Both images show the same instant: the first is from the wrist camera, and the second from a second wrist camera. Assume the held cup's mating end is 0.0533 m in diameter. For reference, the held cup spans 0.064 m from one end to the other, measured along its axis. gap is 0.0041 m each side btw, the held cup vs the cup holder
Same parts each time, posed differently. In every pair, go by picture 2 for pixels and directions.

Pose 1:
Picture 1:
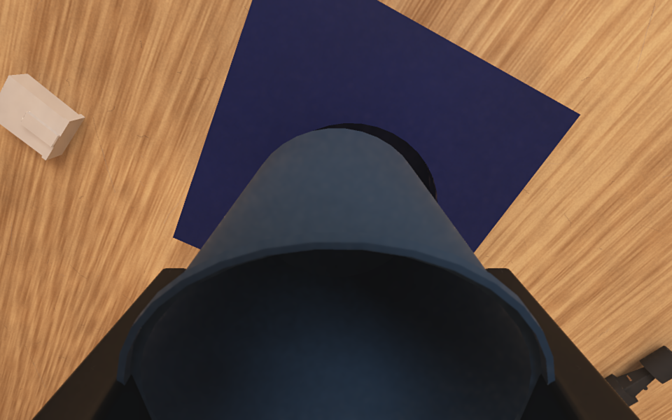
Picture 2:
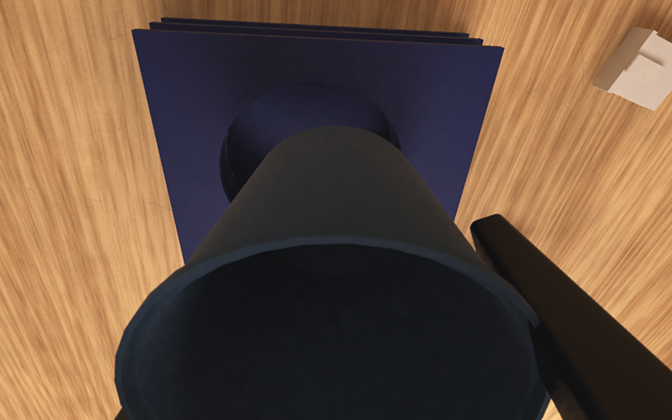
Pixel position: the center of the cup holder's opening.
(313, 174)

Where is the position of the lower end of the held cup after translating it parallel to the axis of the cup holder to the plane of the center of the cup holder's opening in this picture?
(331, 184)

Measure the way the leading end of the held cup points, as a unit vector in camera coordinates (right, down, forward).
[0.00, -0.50, 0.87]

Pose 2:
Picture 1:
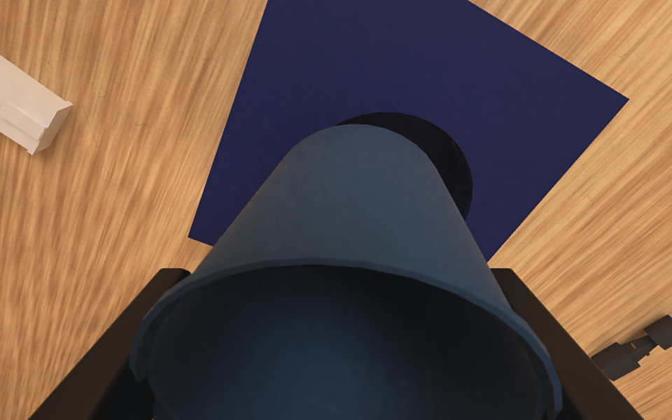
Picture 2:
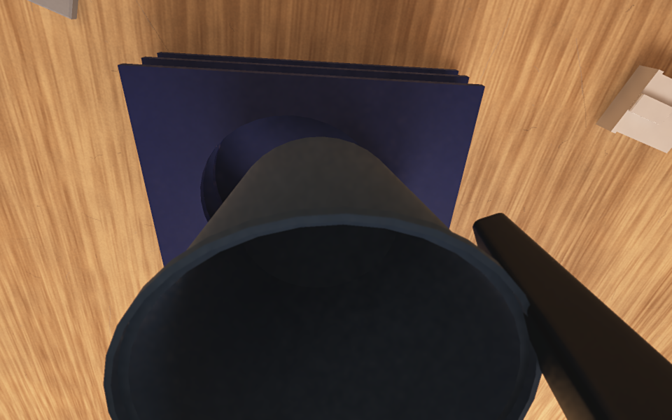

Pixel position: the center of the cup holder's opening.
(292, 205)

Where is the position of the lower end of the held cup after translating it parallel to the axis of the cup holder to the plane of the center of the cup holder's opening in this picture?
(320, 205)

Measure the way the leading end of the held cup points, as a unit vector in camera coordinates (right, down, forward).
[-0.07, -0.43, 0.90]

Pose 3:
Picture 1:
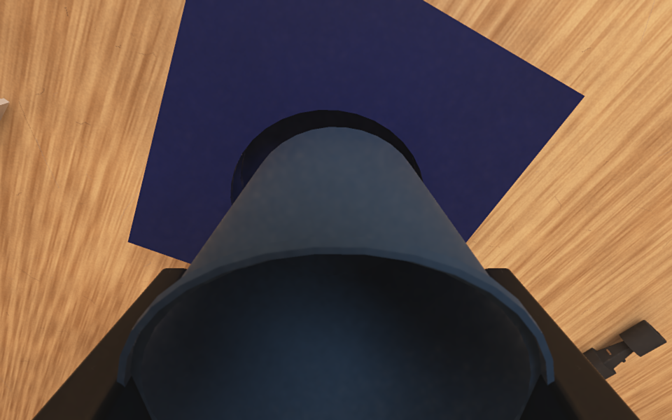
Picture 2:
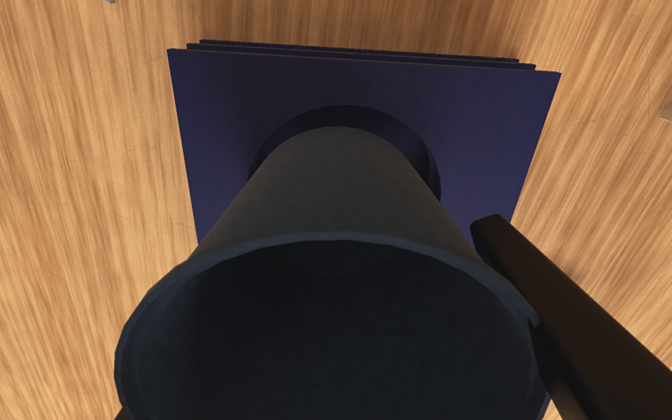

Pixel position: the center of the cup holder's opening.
(343, 202)

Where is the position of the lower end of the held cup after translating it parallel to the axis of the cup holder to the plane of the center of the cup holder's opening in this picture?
(336, 205)

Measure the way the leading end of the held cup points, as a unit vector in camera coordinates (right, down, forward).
[0.01, -0.49, 0.87]

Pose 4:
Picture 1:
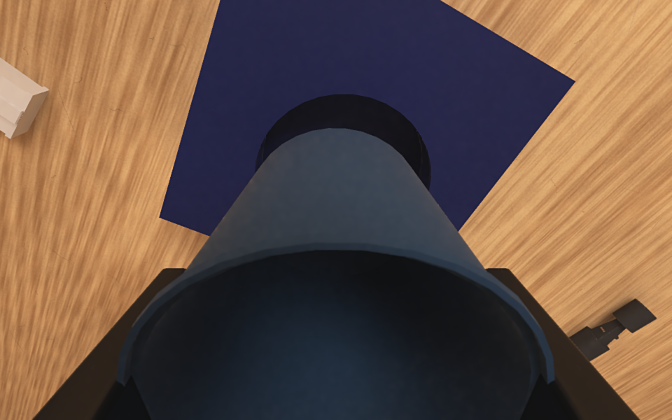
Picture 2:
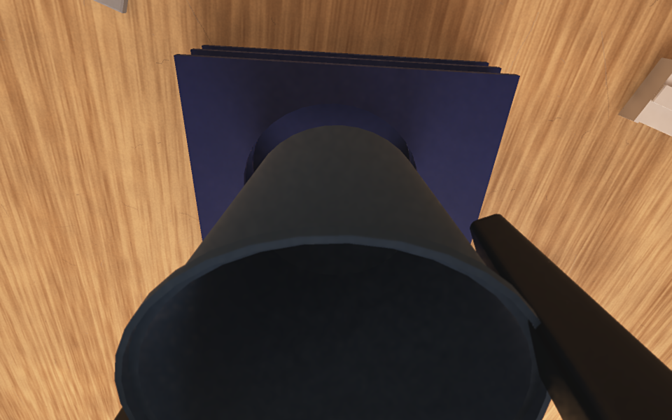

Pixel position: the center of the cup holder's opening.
(331, 191)

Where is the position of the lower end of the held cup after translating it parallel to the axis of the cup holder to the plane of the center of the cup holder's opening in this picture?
(336, 185)

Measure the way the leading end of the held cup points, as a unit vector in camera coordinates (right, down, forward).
[0.00, -0.50, 0.87]

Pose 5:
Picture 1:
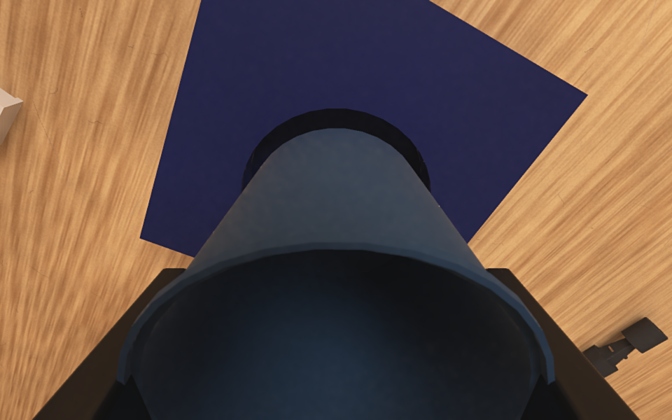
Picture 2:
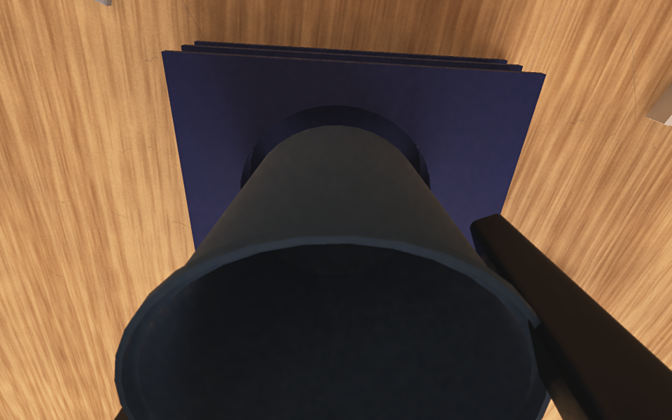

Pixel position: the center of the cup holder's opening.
(335, 200)

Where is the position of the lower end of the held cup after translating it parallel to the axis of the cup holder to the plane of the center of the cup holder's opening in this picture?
(335, 200)

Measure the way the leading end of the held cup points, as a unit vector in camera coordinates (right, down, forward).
[0.00, -0.50, 0.87]
